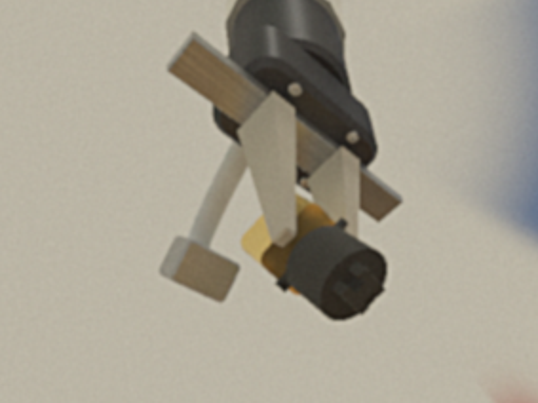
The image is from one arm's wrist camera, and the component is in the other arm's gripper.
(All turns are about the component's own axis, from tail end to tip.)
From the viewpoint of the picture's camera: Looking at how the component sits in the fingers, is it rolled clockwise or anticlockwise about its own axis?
clockwise

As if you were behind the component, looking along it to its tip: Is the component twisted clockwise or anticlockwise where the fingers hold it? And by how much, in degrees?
anticlockwise, 12°
